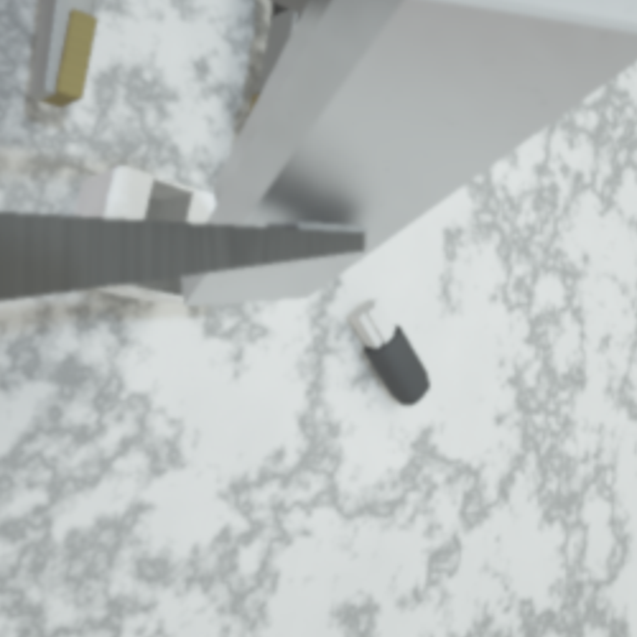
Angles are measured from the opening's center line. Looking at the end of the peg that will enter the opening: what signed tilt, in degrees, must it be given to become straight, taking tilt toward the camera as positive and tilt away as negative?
12°
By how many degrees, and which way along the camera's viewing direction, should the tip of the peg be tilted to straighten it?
12° toward the camera
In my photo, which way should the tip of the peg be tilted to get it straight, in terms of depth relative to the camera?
Toward the camera
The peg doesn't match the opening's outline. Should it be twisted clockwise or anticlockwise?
clockwise
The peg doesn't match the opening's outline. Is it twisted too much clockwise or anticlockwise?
anticlockwise
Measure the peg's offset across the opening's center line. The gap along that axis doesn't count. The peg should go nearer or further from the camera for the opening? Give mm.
Nearer, 3.5 mm.
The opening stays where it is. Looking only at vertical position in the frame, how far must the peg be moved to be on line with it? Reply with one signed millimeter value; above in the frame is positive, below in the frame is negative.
+4.0 mm
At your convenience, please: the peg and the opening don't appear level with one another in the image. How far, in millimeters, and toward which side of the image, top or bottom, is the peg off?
Toward the bottom, 4.0 mm
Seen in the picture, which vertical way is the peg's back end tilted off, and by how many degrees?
Up, 16°
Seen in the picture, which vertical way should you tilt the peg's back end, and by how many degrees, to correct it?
Down, 16°
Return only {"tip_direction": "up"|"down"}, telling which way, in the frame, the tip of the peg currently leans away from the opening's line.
{"tip_direction": "down"}
